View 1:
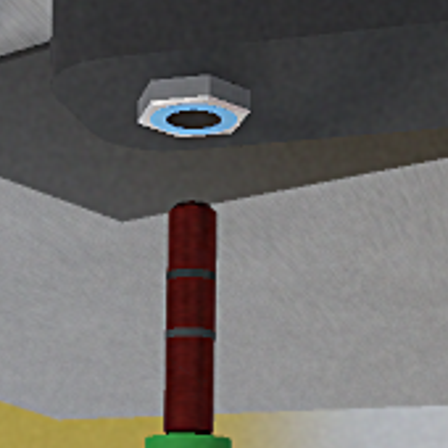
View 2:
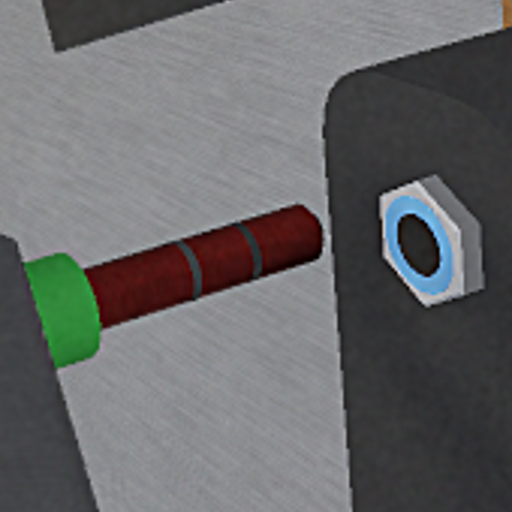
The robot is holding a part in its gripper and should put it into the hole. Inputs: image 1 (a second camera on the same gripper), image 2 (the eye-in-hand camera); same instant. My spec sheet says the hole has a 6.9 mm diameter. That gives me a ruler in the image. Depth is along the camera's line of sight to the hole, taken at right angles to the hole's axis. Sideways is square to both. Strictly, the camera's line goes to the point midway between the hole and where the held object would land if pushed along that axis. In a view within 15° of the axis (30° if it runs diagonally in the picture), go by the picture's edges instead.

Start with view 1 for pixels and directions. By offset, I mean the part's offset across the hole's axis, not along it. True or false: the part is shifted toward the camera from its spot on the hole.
False
